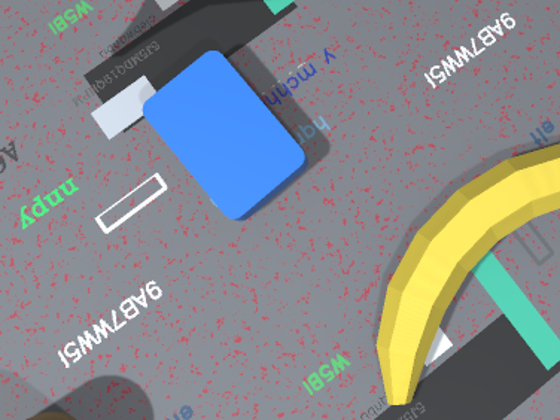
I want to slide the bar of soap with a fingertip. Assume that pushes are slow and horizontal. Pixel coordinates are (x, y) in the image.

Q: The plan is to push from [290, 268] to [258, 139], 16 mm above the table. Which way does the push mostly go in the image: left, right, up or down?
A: up

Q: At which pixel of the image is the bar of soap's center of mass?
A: [226, 135]

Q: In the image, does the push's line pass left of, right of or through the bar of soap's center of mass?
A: Right of it

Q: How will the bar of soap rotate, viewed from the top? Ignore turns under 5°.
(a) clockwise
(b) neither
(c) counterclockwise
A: c
